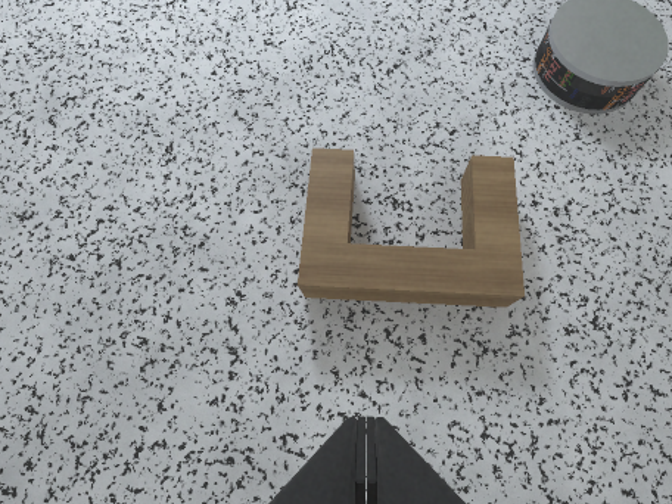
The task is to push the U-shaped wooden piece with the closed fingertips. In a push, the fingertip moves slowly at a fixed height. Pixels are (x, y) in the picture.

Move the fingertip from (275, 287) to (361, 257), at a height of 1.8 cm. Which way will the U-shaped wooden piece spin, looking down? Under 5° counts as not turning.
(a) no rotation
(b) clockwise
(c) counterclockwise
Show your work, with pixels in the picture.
In the picture, it goes mostly right.
The center of mass is at (408, 241).
The push's line passes through the center of mass.
Pushing right, through the center of mass, slides it with almost no turn.
Answer: a
